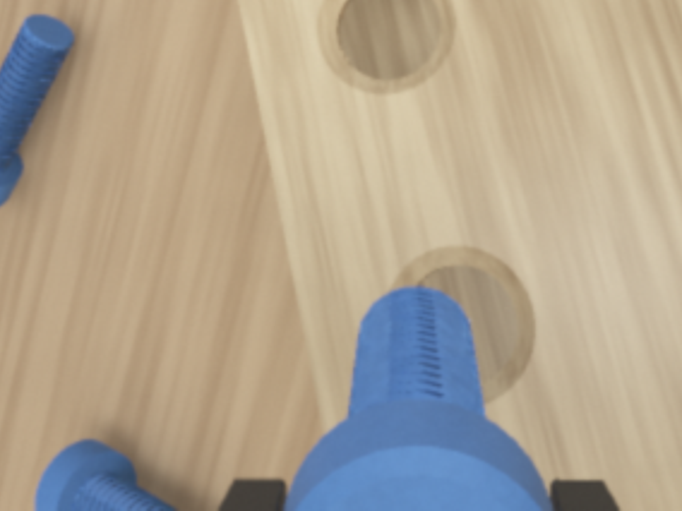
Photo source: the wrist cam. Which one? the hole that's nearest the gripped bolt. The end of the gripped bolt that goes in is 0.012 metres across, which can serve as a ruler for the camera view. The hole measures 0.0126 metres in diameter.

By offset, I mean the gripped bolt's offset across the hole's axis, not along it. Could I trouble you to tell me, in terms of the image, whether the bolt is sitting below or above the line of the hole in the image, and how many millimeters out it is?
Below, 1.4 mm

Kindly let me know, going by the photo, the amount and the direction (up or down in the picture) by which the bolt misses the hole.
Down, 1.4 mm

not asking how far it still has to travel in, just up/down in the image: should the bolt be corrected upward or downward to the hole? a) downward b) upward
b

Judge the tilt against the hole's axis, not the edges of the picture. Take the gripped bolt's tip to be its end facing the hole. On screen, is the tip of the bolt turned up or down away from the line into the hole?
up

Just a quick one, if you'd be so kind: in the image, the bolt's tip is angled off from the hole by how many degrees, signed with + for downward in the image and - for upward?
-17°

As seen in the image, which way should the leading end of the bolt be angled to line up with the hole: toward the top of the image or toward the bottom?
bottom

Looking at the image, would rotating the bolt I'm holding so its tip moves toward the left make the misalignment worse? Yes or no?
Yes

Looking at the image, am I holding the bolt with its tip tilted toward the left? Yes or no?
Yes

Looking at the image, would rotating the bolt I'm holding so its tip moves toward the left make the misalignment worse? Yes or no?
Yes

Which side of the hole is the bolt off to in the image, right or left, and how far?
Left, 3.4 mm
